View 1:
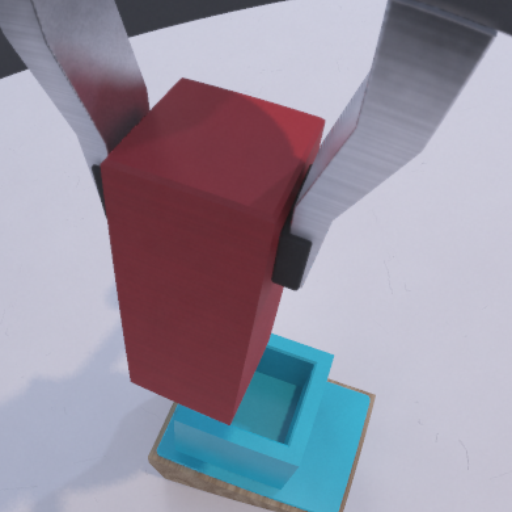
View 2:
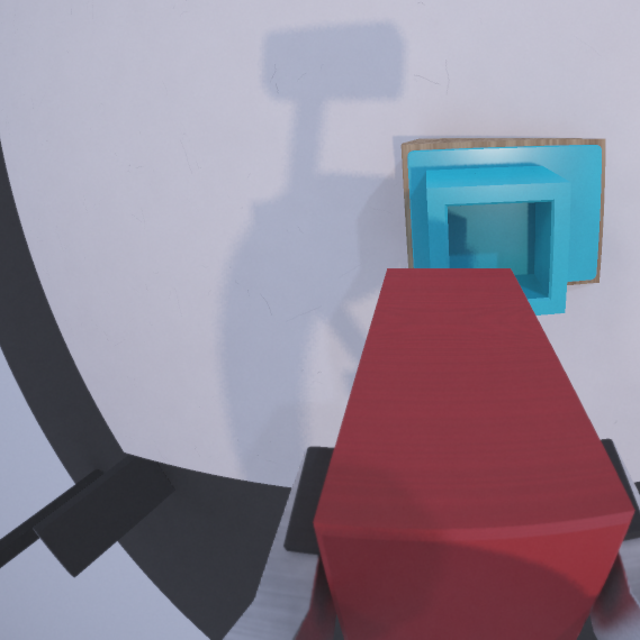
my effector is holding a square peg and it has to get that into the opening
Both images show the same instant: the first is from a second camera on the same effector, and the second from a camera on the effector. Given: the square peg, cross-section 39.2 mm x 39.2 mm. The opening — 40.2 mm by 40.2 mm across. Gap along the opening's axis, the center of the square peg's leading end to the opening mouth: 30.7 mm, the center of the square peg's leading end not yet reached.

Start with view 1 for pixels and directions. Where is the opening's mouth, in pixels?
[258, 387]

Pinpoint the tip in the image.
[202, 362]

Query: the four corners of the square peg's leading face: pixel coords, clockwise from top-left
[179, 307], [265, 342], [228, 423], [134, 382]

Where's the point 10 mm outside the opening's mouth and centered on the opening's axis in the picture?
[261, 377]

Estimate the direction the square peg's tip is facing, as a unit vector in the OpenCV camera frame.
[-0.03, 0.63, 0.78]

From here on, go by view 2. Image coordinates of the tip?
[448, 323]

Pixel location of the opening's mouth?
[500, 255]

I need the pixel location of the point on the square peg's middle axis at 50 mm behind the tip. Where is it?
[455, 411]

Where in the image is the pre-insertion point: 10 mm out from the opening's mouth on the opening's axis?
[505, 263]

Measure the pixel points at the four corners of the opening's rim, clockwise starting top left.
[447, 206], [552, 202], [548, 298], [450, 304]

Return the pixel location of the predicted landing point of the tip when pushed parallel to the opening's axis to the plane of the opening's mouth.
[444, 287]

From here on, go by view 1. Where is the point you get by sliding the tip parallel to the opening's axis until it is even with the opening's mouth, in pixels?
[199, 393]

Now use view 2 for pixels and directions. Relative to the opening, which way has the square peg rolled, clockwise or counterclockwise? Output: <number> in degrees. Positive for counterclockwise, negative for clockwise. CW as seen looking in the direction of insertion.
-3

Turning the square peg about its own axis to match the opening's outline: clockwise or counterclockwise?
counterclockwise

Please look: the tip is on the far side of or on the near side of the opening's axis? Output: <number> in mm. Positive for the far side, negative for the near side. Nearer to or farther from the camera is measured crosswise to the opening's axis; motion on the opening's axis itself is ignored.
7.0

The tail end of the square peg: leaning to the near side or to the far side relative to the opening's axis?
near side

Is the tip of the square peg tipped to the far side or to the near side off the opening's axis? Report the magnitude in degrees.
far side, 3°
